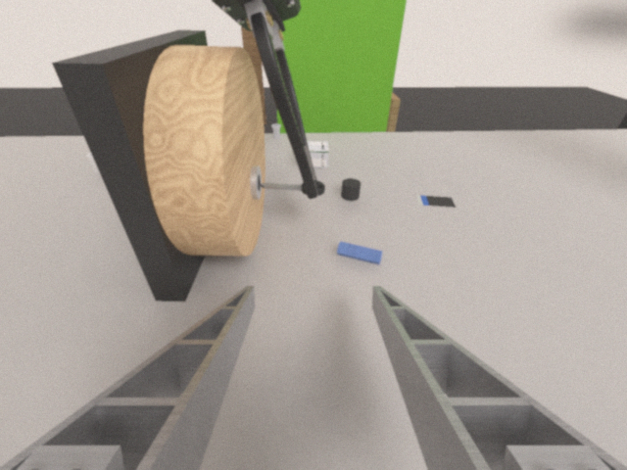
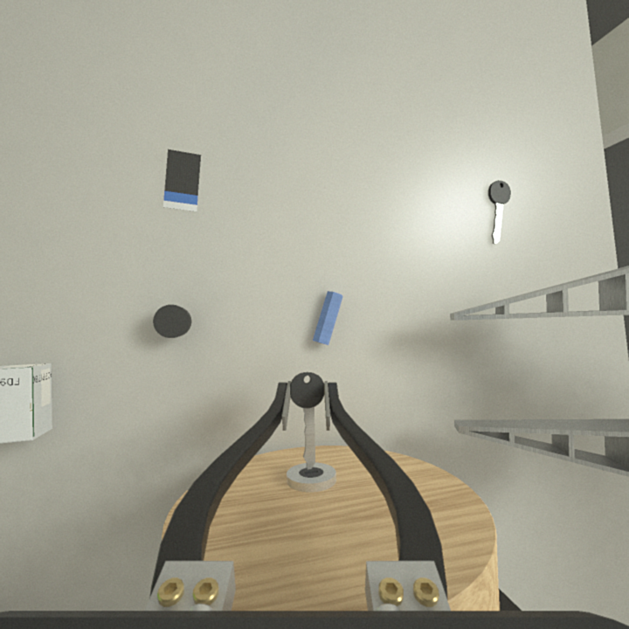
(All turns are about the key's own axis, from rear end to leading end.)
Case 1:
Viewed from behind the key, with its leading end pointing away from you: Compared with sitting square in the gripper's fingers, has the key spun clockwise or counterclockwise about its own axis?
Counterclockwise
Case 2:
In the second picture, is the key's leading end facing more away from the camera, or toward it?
Away
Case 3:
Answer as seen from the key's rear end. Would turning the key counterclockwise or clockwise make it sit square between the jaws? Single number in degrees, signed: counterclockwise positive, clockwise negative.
-16.6
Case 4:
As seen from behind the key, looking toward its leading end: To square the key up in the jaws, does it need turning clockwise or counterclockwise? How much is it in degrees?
16.6° clockwise
